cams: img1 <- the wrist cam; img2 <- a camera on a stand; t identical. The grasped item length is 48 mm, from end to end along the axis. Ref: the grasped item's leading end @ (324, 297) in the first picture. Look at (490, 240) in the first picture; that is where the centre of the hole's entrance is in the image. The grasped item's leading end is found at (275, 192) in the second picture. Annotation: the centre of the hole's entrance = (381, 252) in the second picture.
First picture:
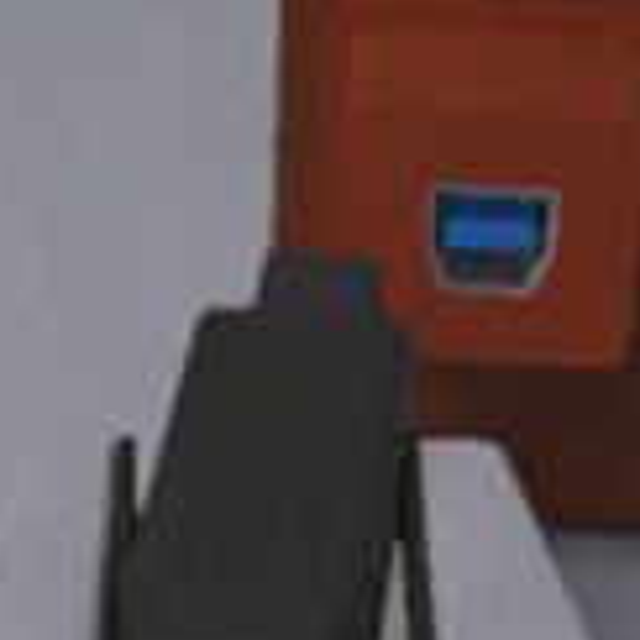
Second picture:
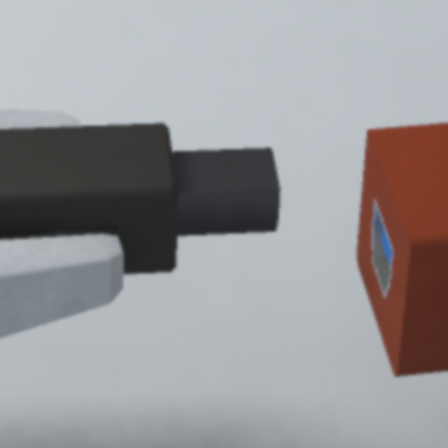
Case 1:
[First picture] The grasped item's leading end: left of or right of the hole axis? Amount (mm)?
11.6 mm left

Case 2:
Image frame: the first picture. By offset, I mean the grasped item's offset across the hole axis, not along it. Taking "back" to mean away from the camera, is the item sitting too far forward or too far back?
too far forward

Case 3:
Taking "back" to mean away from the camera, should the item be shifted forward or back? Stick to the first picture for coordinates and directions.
back

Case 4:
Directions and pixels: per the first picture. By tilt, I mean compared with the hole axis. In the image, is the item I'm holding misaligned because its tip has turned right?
Yes

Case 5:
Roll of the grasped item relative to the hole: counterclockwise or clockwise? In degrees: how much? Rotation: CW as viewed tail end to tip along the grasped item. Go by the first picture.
2 deg counterclockwise

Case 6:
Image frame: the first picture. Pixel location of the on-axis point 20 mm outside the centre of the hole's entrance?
(493, 389)

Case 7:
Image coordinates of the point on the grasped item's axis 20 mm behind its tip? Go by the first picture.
(289, 456)

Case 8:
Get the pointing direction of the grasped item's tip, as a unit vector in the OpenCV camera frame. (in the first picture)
[0.11, -0.52, 0.85]

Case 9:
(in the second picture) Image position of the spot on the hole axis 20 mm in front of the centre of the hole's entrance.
(208, 269)

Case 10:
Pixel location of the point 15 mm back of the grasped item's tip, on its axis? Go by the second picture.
(146, 198)

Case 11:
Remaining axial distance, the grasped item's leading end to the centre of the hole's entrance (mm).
10.1 mm

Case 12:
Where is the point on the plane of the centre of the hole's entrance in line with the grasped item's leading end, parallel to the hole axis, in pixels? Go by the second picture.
(359, 185)

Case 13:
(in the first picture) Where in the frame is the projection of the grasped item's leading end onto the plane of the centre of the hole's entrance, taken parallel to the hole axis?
(329, 225)
